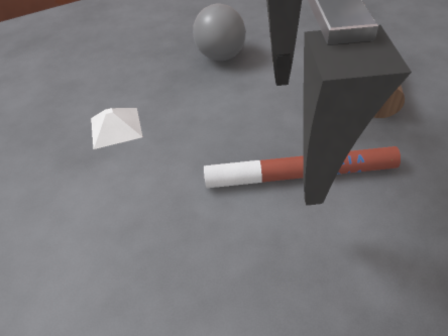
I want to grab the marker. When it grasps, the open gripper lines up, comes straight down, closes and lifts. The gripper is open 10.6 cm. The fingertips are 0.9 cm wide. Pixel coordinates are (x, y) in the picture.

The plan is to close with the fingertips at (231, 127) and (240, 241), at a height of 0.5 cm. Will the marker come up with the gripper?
Yes
